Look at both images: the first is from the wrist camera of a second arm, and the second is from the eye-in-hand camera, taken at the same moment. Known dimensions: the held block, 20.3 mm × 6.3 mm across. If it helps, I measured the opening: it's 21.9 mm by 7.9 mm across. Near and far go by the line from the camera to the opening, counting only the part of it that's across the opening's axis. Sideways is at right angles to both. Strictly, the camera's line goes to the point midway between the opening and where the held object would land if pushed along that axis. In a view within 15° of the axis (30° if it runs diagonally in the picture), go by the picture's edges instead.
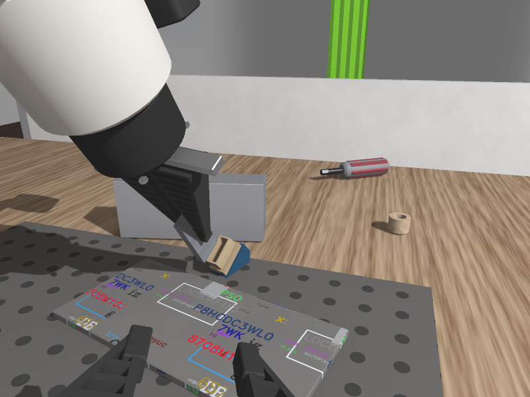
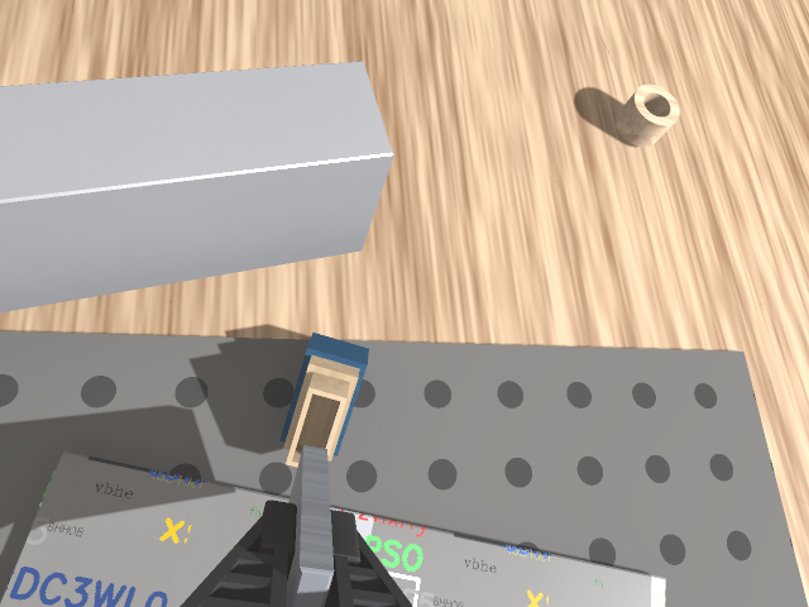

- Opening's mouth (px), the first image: (218, 249)
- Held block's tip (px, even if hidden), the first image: (207, 251)
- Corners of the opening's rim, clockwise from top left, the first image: (220, 236), (228, 239), (215, 262), (208, 259)
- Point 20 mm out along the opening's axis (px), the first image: (207, 238)
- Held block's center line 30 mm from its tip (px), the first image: (194, 231)
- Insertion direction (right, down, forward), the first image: [0.35, 0.52, 0.78]
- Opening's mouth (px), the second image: (315, 431)
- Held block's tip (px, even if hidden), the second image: (306, 481)
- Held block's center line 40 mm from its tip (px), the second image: (304, 580)
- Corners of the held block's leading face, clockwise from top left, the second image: (305, 446), (323, 449), (306, 514), (288, 511)
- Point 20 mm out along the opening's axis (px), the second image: (306, 472)
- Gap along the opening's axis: 12 mm
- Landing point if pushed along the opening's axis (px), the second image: (312, 456)
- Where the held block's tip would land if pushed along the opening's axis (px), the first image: (214, 258)
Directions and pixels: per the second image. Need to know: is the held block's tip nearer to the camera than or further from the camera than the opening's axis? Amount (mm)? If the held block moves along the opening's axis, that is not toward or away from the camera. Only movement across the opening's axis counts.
Further, 8 mm
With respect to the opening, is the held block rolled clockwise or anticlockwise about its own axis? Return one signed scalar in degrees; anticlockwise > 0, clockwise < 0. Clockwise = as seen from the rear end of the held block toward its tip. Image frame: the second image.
2
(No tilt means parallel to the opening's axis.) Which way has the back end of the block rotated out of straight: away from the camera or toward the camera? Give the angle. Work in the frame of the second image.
Toward the camera, 7°
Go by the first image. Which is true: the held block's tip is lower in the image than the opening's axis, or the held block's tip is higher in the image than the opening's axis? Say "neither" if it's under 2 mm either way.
Lower
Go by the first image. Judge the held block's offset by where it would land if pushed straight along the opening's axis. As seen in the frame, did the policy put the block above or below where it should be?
Below
